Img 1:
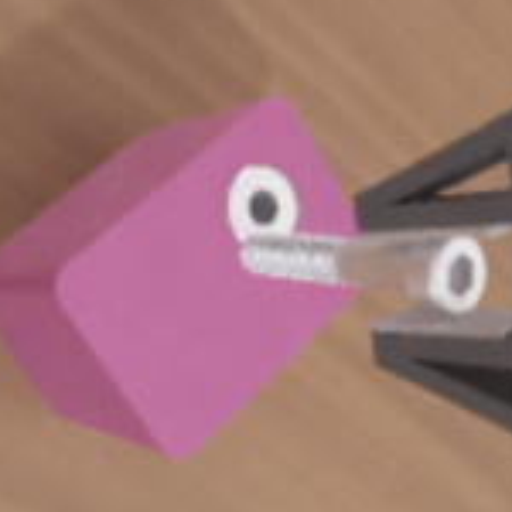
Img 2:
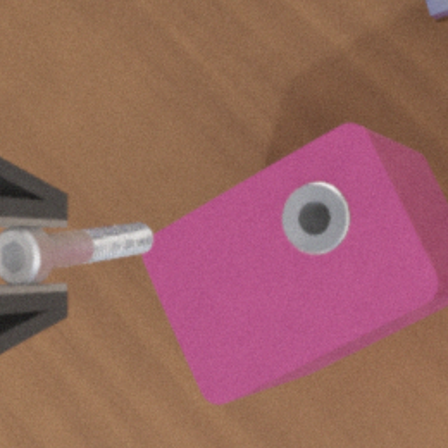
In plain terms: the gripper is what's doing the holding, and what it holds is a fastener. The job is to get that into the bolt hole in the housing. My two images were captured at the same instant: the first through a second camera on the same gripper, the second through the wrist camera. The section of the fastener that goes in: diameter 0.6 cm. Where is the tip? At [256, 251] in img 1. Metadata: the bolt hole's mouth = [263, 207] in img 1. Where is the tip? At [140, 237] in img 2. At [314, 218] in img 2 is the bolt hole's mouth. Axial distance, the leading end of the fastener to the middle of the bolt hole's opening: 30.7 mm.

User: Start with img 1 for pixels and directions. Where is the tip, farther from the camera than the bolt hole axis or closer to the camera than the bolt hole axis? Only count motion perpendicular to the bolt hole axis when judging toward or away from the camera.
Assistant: closer
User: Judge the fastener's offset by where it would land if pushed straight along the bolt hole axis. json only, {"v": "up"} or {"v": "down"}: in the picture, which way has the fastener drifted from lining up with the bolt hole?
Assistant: {"v": "down"}
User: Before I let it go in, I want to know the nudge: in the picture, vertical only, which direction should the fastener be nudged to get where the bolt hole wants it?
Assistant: Up
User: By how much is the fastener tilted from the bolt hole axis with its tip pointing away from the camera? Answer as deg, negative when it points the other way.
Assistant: -1
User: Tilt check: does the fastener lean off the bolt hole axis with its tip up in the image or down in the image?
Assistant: up
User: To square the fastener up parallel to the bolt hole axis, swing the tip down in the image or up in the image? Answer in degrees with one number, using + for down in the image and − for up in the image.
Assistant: 5
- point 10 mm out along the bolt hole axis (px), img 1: [295, 204]
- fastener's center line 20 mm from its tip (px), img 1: [348, 261]
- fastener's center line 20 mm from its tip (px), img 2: [82, 246]
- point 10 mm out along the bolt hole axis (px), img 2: [296, 216]
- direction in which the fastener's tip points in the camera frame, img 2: [0.24, -0.09, 0.97]
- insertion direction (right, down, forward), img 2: [0.26, 0.00, 0.97]
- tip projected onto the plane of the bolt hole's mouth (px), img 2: [212, 240]
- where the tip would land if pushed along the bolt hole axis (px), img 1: [155, 255]
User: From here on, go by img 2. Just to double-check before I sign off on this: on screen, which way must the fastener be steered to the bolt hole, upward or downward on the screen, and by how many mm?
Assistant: Upward, 6 mm
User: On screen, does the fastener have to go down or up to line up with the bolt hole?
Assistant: Up
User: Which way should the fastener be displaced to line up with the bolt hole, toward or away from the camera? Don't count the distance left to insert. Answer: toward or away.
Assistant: toward
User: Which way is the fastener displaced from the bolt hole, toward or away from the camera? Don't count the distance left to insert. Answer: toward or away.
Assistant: away
